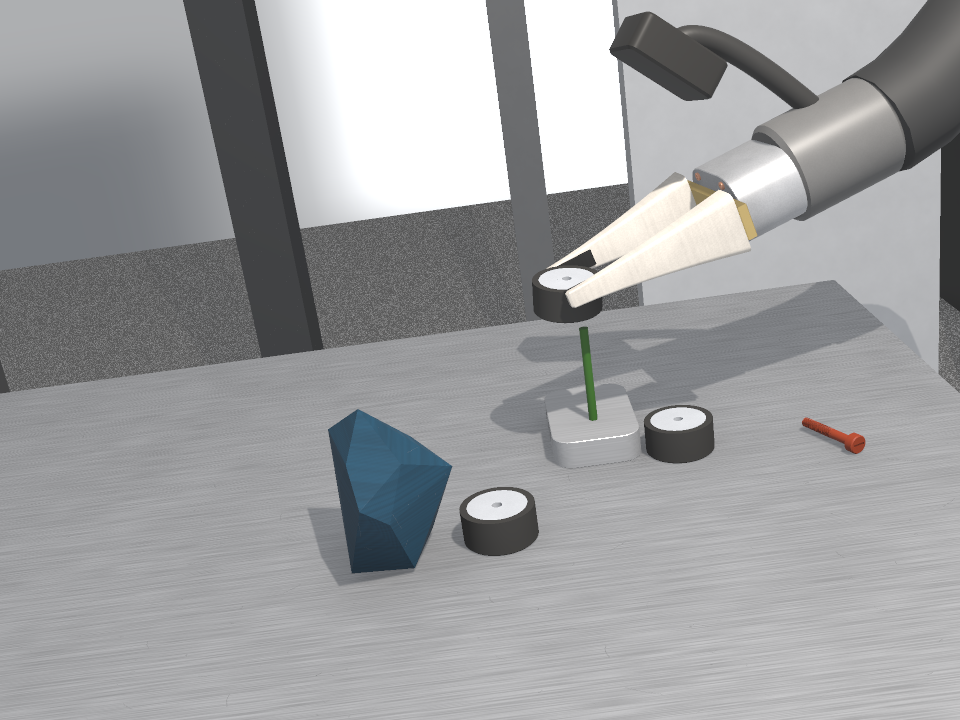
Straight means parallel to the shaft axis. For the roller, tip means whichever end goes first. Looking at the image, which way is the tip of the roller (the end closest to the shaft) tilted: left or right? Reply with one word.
left

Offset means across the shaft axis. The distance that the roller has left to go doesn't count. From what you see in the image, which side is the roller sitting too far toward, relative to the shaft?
The left

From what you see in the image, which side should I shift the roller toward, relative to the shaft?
The right

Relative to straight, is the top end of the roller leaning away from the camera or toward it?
It leans 5.5 degrees toward the camera.

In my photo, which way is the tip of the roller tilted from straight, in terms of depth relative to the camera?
Away from the camera
